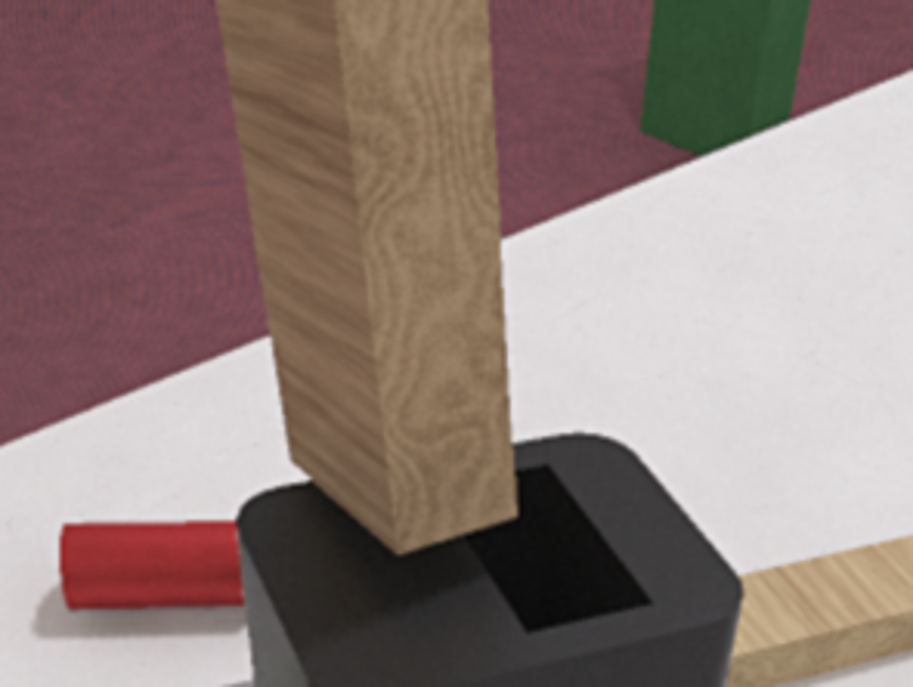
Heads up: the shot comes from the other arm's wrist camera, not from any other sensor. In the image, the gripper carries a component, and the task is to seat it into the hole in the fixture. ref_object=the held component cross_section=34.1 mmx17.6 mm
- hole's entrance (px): [538, 542]
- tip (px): [398, 487]
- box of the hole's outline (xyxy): [431, 463, 654, 634]
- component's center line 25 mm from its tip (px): [378, 308]
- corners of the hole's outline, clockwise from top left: [431, 486], [548, 463], [654, 604], [526, 634]
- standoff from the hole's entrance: 4 mm
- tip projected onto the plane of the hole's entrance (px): [398, 509]
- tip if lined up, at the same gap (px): [539, 520]

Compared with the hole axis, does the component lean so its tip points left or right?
right

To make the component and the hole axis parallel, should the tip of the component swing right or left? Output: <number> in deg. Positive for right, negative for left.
-6

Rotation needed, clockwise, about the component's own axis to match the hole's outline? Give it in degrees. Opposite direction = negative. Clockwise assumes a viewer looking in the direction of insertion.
8

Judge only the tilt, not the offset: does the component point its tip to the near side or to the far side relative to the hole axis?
near side

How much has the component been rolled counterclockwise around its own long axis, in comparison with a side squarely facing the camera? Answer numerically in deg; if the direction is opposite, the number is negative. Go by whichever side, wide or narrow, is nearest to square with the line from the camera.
24

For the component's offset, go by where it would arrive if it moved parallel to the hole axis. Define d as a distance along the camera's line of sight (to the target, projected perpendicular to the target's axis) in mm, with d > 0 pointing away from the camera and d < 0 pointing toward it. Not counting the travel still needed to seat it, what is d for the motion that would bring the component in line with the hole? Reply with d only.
-6

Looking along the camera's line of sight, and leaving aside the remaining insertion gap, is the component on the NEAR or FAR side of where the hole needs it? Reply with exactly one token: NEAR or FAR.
FAR
